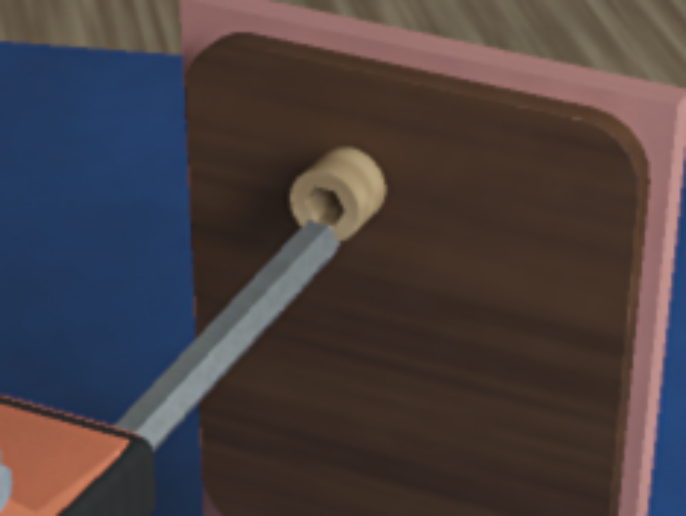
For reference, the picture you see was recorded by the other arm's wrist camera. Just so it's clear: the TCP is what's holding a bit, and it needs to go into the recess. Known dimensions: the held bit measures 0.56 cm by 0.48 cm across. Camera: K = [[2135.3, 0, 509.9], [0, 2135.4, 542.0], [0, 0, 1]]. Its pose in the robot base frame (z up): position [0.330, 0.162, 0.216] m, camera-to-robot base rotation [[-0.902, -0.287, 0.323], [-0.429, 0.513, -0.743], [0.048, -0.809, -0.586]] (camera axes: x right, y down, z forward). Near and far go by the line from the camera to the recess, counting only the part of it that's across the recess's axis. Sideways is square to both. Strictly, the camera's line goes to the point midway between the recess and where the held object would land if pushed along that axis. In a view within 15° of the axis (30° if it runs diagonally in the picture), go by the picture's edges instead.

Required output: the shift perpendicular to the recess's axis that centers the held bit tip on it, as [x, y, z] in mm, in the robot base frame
[4.7, 0.2, -1.6]

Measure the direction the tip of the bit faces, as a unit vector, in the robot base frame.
[-0.04, -0.98, 0.19]

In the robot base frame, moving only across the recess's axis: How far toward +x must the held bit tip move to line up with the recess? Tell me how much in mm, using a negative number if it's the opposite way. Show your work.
Move toward the bottom of the picture ≈ -2.5 mm, along [-0.76, -0.04, -0.65]
Move further from the camera ≈ 4.3 mm, along [0.65, 0.03, -0.76]
x: -2.5 × -0.76 + 4.3 × 0.65 = 4.7 mm
=> 4.7

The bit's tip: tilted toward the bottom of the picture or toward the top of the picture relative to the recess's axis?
Up

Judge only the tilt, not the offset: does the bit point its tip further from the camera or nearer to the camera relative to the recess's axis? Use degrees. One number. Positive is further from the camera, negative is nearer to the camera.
-12

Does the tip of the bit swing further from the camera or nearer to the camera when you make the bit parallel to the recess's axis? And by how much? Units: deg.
12 deg further

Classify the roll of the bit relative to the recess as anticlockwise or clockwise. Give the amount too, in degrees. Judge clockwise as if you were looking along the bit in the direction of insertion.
0 deg

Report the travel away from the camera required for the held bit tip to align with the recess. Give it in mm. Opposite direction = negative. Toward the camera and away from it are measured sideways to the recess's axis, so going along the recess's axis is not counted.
4.3

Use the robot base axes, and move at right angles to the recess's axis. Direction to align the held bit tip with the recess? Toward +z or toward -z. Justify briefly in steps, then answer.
Move toward the bottom of the picture ≈ -2.5 mm, along [-0.76, -0.04, -0.65]
Move further from the camera ≈ 4.3 mm, along [0.65, 0.03, -0.76]
z: -2.5 × -0.65 + 4.3 × -0.76 = -1.6 mm
=> -z
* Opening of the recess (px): [324, 206]
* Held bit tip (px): [322, 236]
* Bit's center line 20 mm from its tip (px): [234, 330]
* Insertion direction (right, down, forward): [0.38, -0.53, 0.76]
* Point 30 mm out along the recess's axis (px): [211, 309]
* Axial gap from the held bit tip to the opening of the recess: 10.2 mm
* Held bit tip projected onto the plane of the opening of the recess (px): [357, 203]
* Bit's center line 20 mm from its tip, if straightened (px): [245, 308]
